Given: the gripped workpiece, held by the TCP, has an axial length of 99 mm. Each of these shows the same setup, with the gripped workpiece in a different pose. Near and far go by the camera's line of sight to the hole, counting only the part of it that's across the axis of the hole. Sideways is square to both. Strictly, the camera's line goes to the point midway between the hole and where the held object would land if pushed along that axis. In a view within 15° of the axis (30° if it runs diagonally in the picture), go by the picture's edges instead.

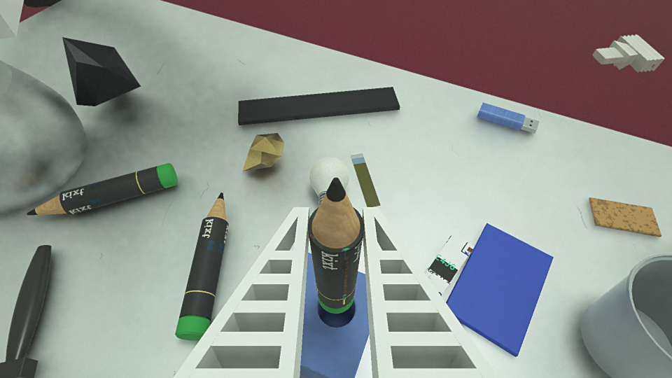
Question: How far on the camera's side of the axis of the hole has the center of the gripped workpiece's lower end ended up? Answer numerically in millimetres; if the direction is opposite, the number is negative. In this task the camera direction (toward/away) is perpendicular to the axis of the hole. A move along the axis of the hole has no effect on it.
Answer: -2
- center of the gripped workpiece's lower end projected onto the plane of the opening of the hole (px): (335,303)

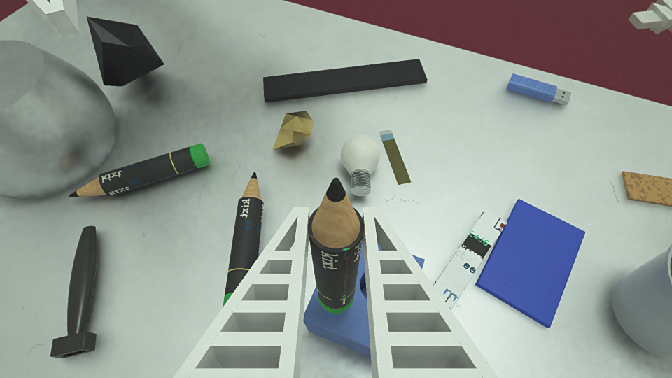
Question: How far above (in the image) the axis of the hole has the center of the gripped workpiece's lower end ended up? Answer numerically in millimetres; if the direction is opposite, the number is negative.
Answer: -9
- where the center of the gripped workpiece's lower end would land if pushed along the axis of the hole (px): (336,302)

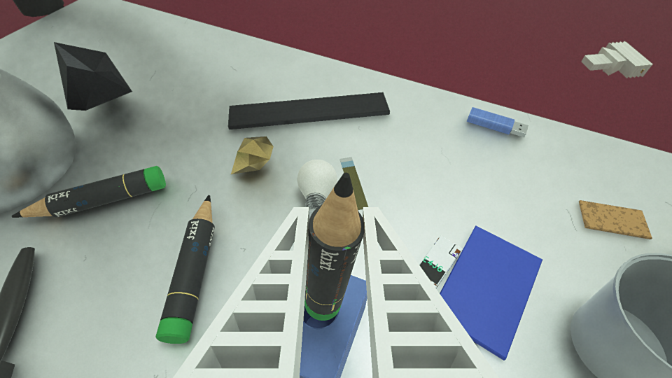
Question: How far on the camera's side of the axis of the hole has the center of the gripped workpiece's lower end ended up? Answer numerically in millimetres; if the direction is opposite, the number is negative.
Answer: +1
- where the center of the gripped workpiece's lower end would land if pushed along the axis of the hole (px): (323,308)

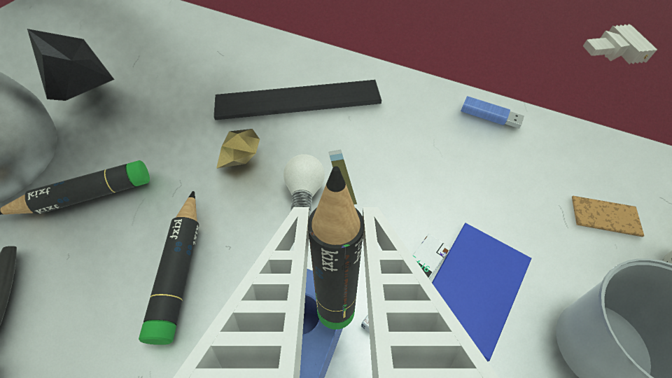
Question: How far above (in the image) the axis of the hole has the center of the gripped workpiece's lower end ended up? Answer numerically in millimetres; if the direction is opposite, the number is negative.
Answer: -1
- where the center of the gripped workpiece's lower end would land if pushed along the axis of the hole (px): (336,316)

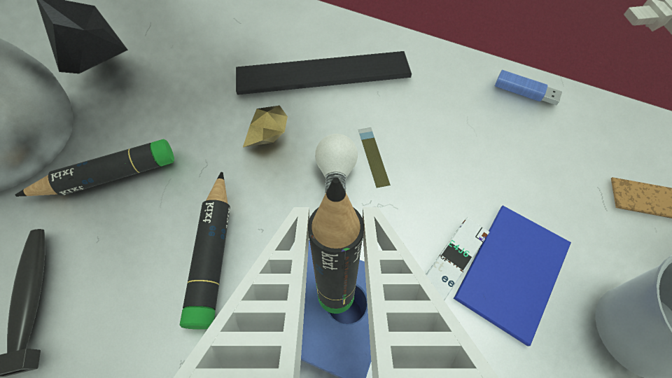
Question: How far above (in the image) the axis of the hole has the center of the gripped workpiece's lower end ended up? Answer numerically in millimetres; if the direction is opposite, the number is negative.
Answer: +3
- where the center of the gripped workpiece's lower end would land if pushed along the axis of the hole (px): (335,296)

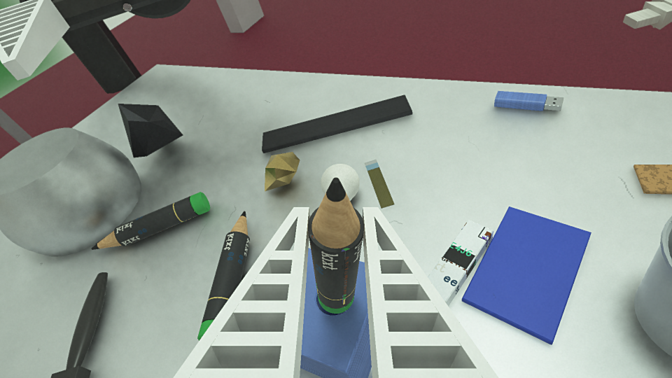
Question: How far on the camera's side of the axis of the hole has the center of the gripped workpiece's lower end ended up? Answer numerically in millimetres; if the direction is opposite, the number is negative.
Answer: +4
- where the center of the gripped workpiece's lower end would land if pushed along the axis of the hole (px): (339,301)

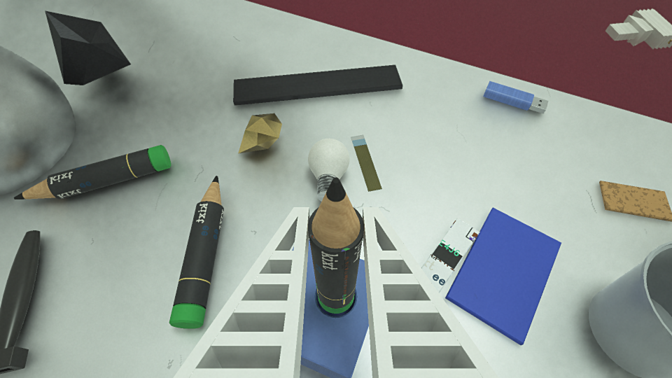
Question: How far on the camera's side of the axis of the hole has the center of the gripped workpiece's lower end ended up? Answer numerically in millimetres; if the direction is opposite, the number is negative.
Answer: 0
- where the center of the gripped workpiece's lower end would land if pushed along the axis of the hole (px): (336,296)

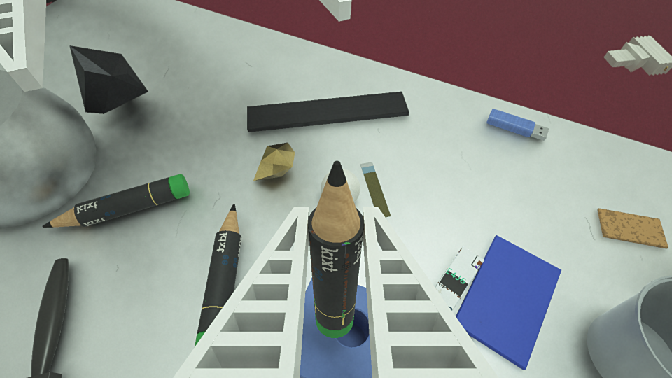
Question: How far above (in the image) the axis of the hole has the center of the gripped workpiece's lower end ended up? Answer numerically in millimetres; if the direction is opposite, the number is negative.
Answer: -2
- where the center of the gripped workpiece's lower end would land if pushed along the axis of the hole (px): (334,330)
